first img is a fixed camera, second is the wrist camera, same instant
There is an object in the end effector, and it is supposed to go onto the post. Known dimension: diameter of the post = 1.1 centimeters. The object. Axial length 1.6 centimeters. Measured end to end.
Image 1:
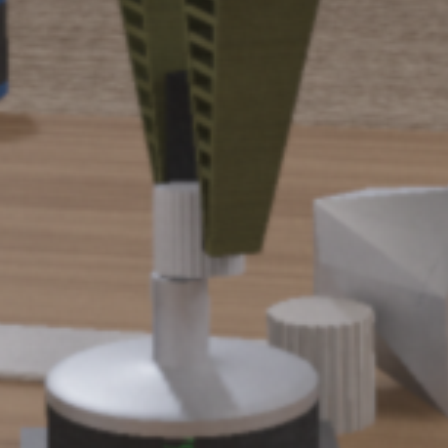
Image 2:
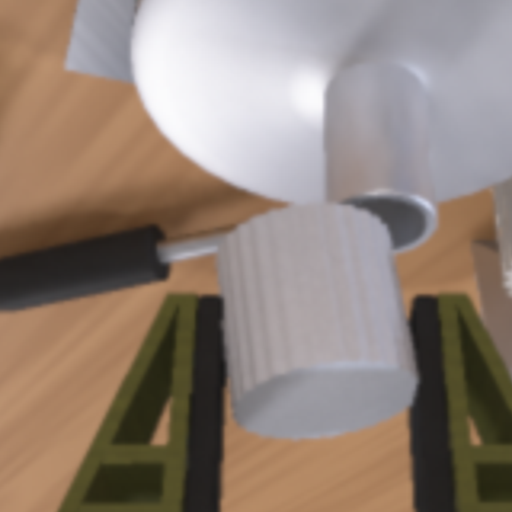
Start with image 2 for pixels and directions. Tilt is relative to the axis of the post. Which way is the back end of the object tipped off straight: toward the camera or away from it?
The back end is tipped away from the camera.

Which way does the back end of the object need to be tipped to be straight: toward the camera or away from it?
The back end needs to be tipped toward the camera.

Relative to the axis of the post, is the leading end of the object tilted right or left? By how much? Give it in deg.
7 deg left

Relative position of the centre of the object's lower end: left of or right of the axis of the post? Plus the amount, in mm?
7.7 mm left

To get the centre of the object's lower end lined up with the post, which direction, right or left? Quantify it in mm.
7.7 mm right

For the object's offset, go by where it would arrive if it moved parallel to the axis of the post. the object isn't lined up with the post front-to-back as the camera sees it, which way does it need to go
forward, toward the camera

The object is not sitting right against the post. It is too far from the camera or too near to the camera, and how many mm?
Too far from the camera, by 0.9 mm.

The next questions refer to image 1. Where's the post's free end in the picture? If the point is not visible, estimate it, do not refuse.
(179, 273)

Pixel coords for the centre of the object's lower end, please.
(199, 271)

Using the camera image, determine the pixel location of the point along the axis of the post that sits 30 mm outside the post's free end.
(176, 118)

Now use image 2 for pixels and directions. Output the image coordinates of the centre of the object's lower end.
(303, 250)

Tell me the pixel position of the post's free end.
(381, 225)

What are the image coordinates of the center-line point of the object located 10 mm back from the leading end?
(317, 343)

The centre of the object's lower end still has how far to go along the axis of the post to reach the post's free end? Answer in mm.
2.1 mm

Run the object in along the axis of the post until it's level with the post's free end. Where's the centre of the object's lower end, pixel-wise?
(303, 233)

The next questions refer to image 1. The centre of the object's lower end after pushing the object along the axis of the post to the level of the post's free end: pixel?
(199, 282)
